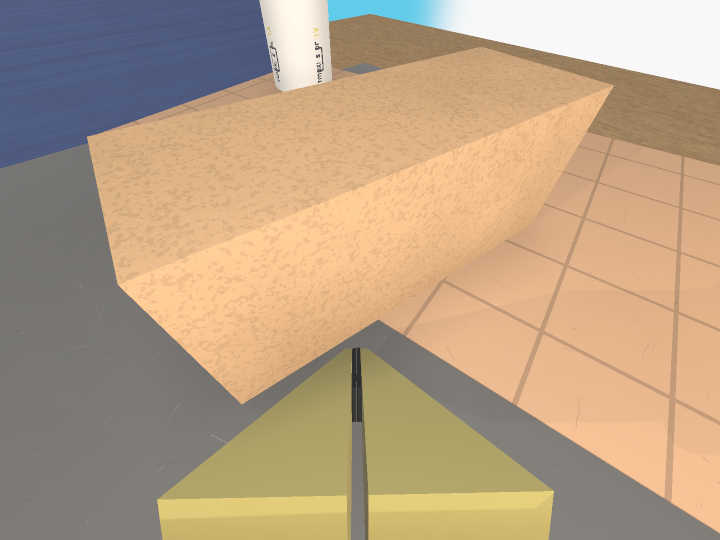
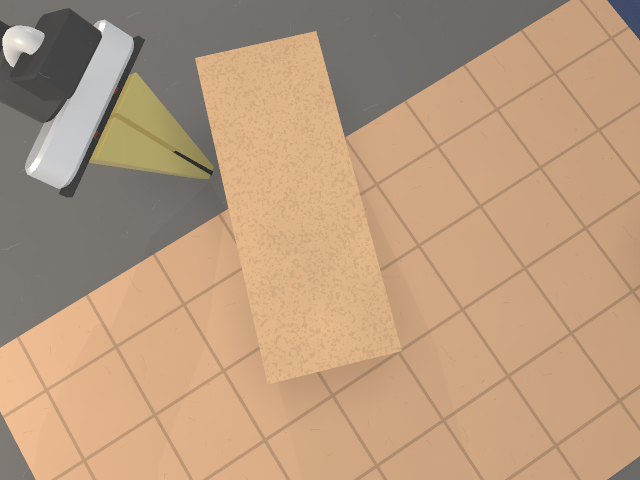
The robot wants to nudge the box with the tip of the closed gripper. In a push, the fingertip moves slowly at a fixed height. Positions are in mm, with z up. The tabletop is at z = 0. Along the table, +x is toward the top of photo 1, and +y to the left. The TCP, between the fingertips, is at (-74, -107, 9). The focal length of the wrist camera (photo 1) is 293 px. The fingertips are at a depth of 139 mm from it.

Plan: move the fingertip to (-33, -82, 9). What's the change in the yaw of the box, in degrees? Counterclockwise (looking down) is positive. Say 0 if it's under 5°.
-15

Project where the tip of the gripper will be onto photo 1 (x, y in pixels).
(313, 290)

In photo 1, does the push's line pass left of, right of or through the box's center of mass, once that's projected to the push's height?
Left of it

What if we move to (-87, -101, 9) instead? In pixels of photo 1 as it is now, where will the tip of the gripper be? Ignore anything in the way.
(342, 389)

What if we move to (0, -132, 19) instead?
(399, 237)
